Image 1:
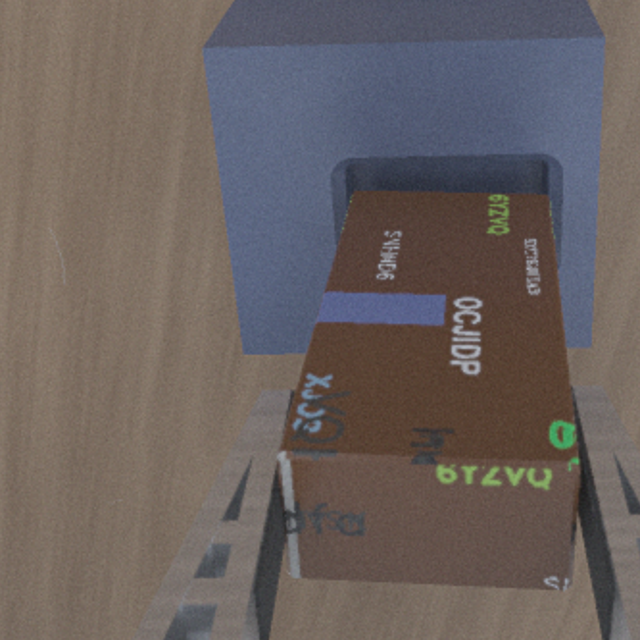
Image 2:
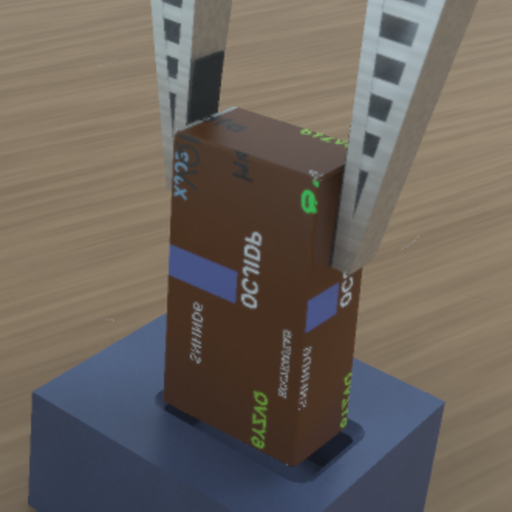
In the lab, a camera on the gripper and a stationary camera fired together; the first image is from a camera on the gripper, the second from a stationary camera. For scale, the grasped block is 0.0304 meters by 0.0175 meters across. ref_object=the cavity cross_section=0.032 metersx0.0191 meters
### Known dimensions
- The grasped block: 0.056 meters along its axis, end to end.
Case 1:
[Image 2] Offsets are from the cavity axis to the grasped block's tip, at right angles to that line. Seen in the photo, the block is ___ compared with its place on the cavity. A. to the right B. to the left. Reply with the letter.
B
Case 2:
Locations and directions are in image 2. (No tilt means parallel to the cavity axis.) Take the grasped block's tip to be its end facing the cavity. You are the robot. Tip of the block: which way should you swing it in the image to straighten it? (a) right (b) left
b
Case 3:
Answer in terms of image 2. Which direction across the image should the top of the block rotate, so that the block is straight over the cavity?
Right
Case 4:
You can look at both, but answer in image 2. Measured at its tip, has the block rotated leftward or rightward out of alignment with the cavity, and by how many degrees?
Rightward, 2.5°
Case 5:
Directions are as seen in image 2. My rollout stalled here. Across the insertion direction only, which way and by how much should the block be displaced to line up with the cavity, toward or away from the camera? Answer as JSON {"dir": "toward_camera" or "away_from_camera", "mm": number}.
{"dir": "away_from_camera", "mm": 2.3}
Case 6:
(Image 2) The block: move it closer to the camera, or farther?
Farther
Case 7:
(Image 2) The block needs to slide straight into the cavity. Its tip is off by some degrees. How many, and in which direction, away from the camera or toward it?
1.9 degrees, toward the camera.
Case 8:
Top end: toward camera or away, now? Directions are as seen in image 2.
away
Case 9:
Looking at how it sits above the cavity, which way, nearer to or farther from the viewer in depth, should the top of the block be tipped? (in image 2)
Toward the viewer
